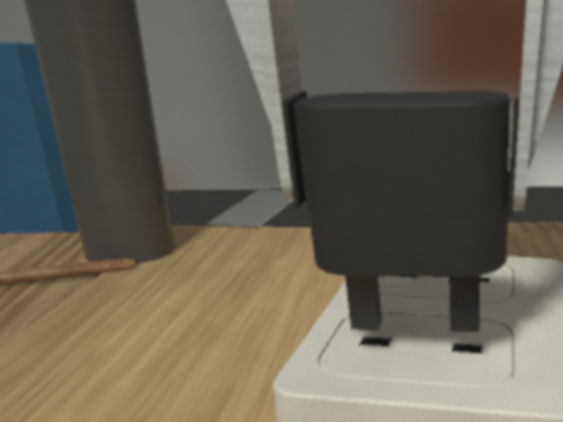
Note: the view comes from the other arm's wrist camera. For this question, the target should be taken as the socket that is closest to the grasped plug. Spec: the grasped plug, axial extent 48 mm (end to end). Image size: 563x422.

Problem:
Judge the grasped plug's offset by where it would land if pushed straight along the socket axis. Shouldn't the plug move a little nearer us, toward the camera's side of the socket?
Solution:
No
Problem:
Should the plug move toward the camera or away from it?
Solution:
away
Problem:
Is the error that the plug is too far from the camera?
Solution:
No
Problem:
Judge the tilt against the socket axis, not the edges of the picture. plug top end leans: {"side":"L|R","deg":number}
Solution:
{"side":"L","deg":4}
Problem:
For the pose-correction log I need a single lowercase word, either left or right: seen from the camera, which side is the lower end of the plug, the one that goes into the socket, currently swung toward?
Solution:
right
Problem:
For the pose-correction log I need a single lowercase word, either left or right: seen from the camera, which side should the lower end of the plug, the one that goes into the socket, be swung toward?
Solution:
left
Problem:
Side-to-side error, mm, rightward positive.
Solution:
-1.3 mm
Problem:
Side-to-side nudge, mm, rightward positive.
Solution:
1.3 mm
